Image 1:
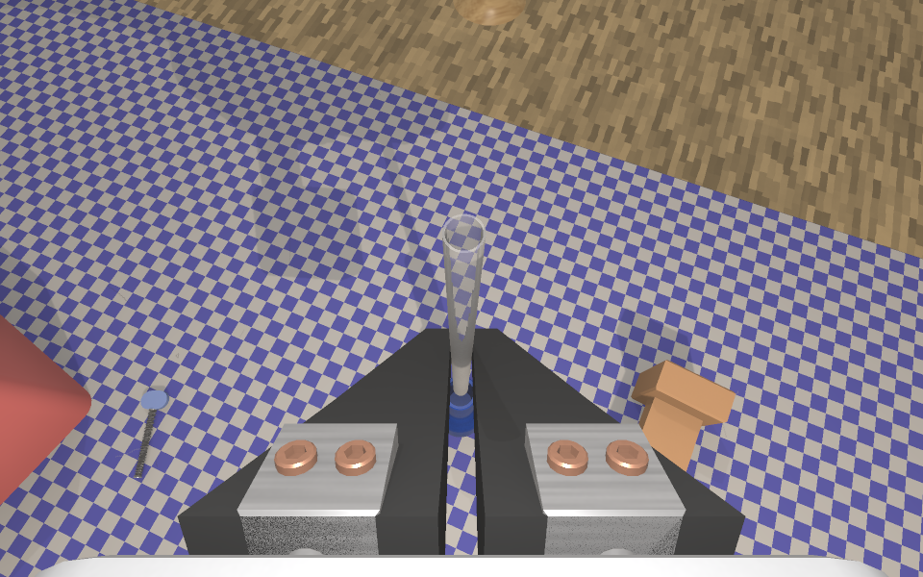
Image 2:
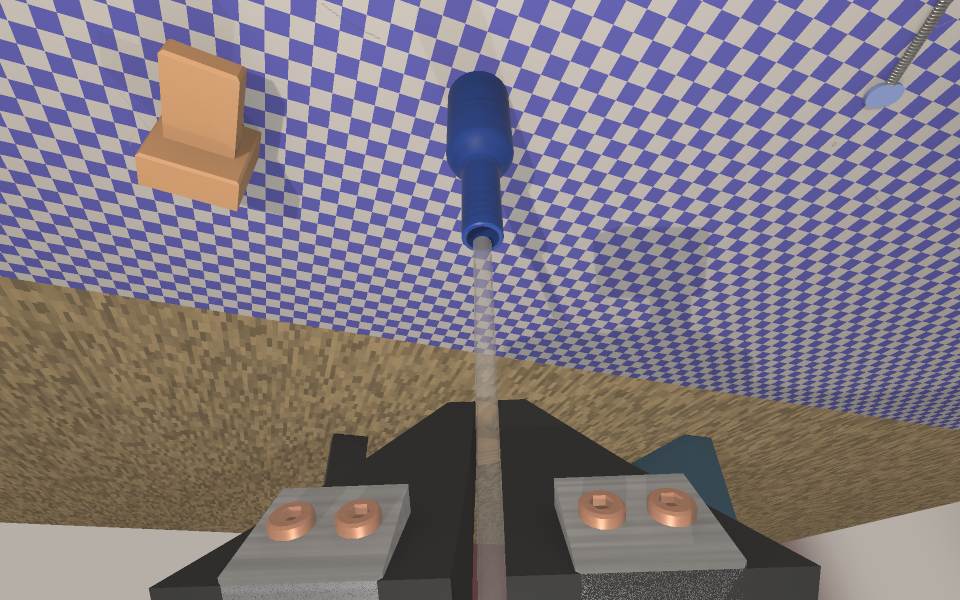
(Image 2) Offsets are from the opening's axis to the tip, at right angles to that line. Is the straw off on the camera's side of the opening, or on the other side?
the other side

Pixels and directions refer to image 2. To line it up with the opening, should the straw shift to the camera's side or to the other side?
the camera's side
